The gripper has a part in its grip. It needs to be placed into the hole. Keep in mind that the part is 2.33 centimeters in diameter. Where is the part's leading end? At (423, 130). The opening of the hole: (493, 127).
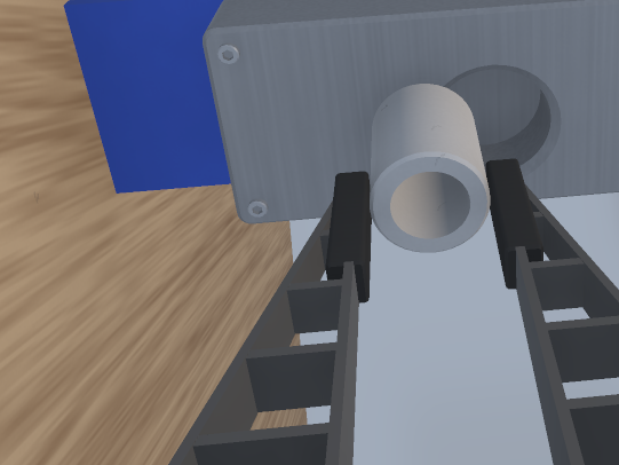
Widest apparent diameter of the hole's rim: 120 px
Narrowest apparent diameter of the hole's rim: 104 px
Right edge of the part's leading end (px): (474, 121)
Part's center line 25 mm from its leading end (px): (429, 191)
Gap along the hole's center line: 2.5 mm
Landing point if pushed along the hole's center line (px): (423, 124)
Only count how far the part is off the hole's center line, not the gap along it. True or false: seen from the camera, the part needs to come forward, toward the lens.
False
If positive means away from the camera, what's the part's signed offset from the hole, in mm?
-3.8 mm
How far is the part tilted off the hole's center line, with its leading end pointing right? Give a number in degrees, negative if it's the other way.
0
